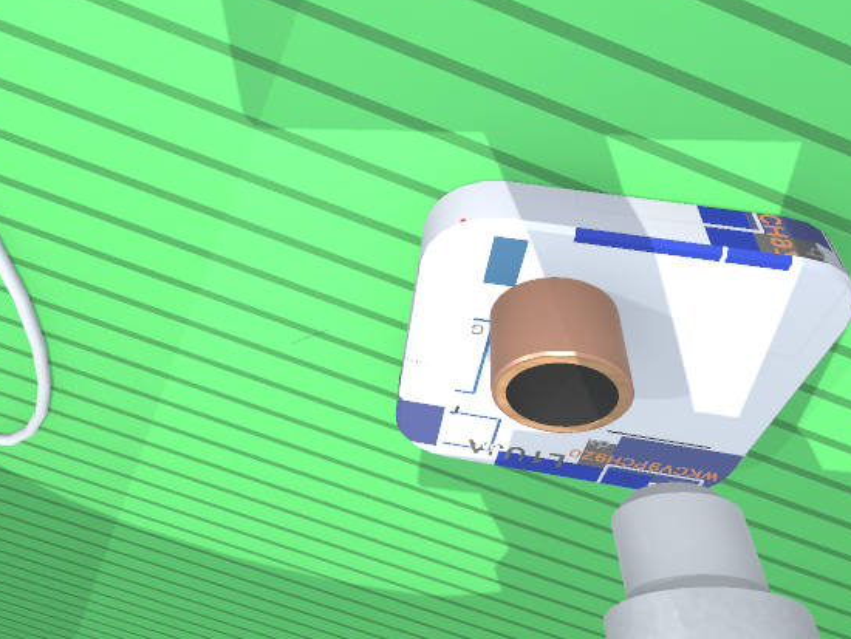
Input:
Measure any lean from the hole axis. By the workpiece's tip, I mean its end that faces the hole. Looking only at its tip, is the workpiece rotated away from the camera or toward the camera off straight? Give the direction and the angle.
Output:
Toward the camera, 4°
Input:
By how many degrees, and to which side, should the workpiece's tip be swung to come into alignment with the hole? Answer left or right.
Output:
3 degrees, right
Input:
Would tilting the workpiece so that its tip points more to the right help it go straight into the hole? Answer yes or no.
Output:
yes
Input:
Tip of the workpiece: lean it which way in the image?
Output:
Right
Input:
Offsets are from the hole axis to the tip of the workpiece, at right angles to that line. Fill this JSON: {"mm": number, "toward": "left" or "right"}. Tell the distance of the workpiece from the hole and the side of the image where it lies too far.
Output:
{"mm": 12.3, "toward": "right"}
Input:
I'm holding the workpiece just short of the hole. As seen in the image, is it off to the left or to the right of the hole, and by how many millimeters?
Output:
To the right, 12.3 mm
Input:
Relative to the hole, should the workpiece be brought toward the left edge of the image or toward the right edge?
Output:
It should be brought toward the left edge.
